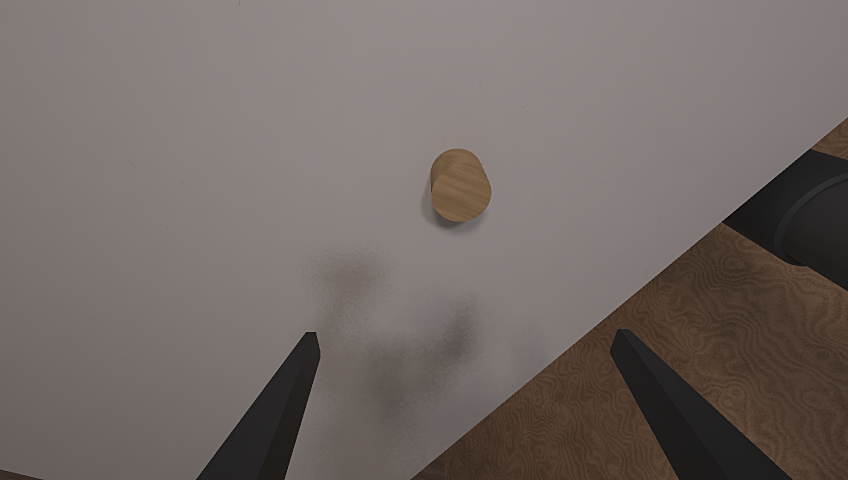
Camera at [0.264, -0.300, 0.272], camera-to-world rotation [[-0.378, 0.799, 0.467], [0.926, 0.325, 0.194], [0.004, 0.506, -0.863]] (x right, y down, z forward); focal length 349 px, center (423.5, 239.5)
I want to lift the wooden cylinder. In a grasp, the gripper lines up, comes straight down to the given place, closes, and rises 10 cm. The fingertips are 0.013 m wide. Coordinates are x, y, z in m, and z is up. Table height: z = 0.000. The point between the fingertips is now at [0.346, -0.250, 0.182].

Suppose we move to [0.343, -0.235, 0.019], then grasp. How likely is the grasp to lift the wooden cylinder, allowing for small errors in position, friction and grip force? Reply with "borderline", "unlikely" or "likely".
likely

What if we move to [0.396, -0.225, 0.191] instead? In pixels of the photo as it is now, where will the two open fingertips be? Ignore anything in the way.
[343, 454] and [597, 452]

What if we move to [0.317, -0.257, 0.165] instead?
[330, 246] and [625, 243]

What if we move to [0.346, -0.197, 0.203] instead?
[457, 433] and [773, 430]

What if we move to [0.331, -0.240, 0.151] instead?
[368, 269] and [619, 266]
